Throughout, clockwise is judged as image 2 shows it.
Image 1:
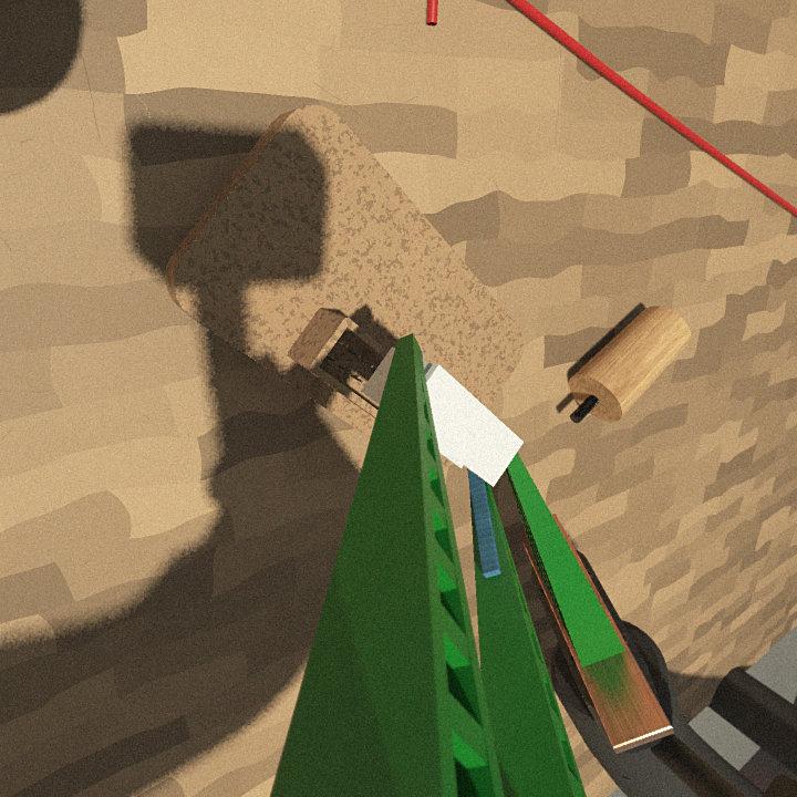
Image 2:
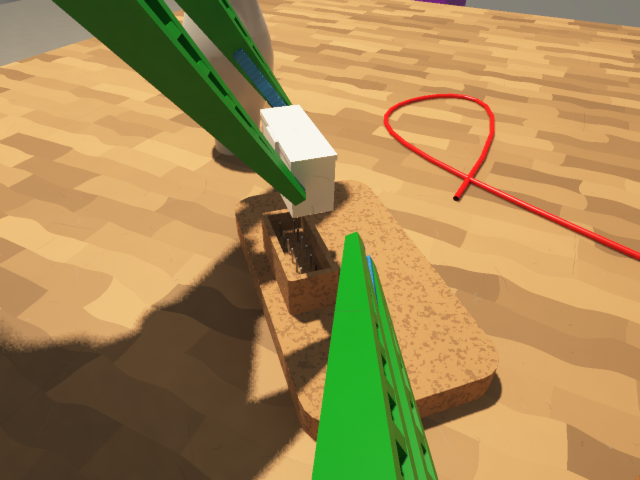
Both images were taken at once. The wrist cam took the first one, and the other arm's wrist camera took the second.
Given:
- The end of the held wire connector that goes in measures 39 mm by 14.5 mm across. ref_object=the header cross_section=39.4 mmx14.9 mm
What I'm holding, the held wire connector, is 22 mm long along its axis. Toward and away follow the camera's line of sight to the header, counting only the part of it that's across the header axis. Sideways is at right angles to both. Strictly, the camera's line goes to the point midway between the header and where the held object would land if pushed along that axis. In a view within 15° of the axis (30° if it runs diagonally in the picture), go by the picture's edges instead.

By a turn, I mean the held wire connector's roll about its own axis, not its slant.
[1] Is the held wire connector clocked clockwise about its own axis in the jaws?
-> No
